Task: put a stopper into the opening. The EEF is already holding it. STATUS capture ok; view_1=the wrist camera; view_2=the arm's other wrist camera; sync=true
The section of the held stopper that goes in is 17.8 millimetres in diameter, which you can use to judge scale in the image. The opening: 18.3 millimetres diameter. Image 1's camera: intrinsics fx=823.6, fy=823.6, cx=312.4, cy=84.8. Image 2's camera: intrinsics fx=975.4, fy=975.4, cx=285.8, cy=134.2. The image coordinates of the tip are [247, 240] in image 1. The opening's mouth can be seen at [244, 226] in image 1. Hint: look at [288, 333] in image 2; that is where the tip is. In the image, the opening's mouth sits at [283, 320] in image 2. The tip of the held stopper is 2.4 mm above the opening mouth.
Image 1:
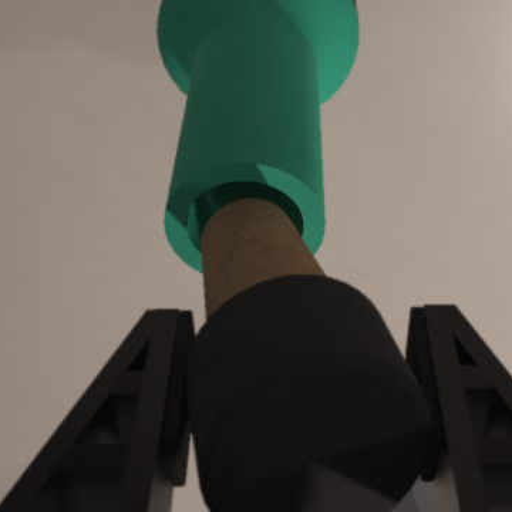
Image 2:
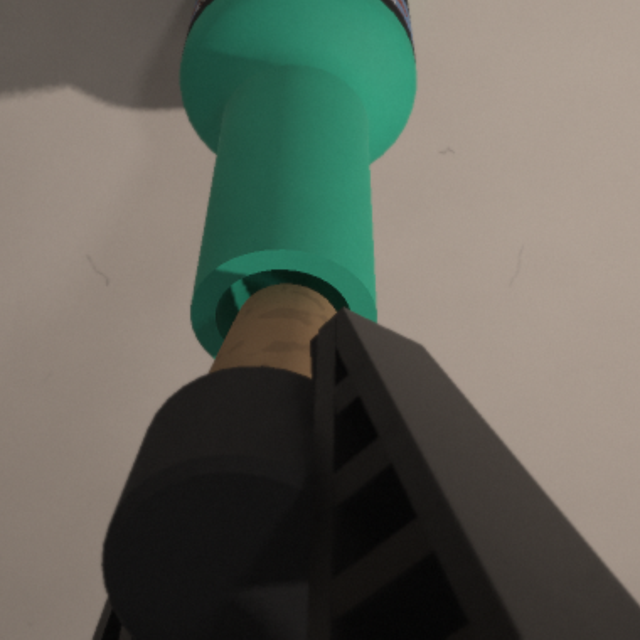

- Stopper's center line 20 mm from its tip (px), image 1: [273, 316]
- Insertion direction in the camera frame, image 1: [-0.02, -0.54, 0.84]
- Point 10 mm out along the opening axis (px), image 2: [279, 378]
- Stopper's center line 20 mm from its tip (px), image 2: [271, 419]
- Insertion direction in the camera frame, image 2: [0.04, -0.57, 0.82]
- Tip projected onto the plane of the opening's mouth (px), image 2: [289, 320]
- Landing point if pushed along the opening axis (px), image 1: [248, 229]
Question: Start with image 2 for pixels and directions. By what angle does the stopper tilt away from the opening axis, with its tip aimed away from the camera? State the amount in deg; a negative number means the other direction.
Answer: 18
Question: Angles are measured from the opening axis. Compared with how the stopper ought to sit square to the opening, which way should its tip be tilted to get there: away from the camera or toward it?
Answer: Toward it
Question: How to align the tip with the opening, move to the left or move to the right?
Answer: Left
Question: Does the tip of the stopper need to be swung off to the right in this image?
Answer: No.
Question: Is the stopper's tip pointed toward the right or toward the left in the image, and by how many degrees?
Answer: Toward the right, 4°
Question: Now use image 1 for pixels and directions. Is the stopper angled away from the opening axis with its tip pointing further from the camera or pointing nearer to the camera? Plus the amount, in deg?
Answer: Further, 14°
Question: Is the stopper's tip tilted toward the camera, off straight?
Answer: No.
